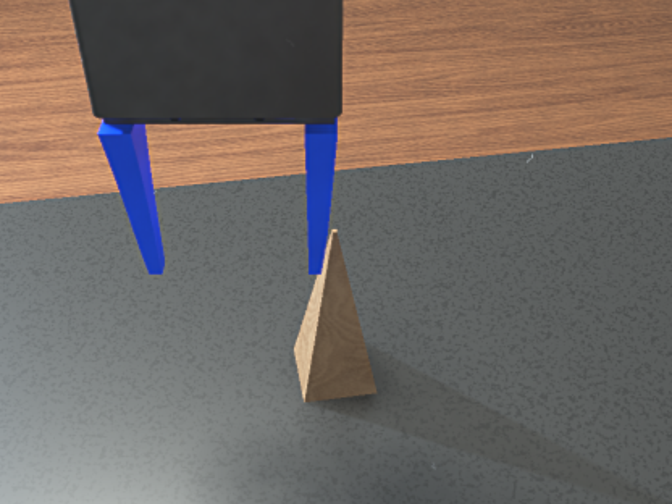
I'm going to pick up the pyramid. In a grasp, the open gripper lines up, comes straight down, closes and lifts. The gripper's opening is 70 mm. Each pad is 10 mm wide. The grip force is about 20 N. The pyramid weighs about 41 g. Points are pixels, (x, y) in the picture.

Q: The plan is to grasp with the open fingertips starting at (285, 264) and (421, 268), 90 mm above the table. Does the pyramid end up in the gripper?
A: No.
